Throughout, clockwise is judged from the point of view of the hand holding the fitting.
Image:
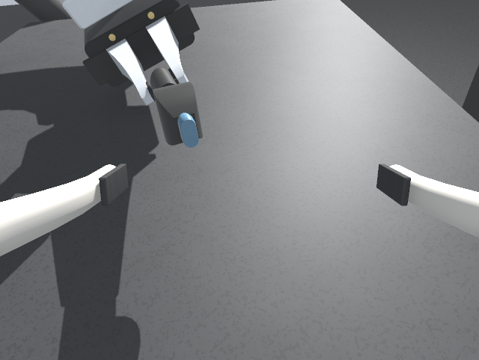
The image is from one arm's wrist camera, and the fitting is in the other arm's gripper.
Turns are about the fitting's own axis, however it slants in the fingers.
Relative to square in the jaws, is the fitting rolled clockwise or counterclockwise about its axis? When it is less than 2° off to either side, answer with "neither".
counterclockwise
